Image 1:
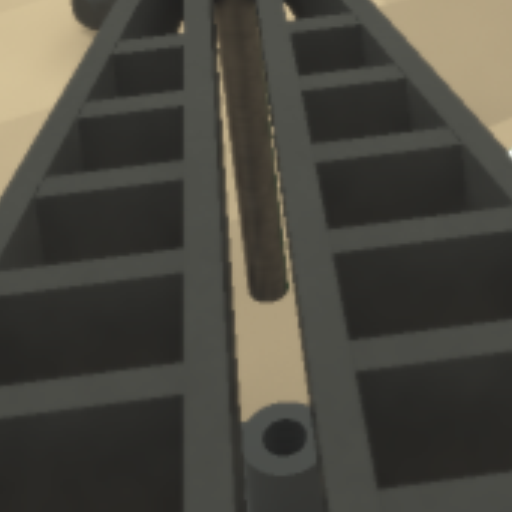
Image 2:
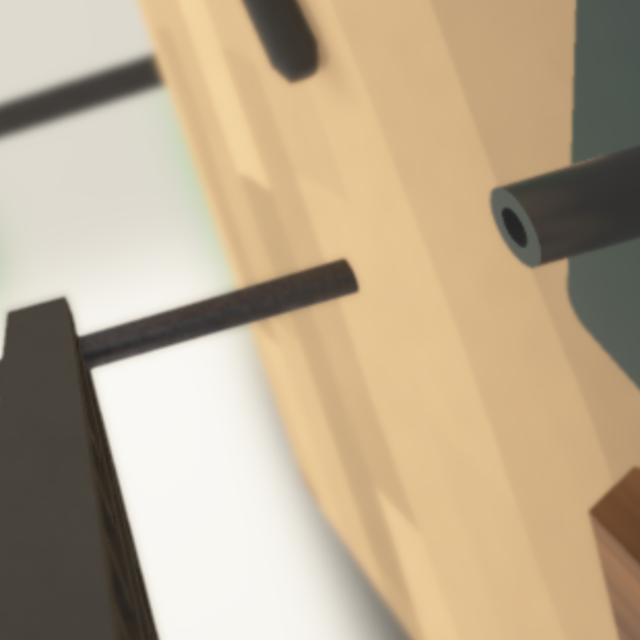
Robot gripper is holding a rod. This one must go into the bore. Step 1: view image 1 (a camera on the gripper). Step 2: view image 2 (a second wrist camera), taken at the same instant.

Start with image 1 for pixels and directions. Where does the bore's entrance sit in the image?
[284, 437]

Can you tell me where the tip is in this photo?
[268, 288]

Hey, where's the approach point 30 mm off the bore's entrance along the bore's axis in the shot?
[256, 190]

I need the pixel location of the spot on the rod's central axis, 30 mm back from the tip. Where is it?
[236, 20]

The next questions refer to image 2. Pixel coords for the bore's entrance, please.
[514, 227]

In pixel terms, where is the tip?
[350, 275]

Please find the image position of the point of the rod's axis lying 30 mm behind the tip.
[100, 348]

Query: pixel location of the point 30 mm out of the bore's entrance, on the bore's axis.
[254, 302]

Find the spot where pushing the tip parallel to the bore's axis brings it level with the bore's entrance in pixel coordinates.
[515, 227]

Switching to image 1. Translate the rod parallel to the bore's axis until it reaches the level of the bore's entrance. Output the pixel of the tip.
[285, 438]

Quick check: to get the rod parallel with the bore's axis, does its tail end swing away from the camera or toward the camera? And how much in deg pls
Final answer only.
0 deg

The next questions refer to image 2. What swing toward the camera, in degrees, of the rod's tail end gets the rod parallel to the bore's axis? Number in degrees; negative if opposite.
0
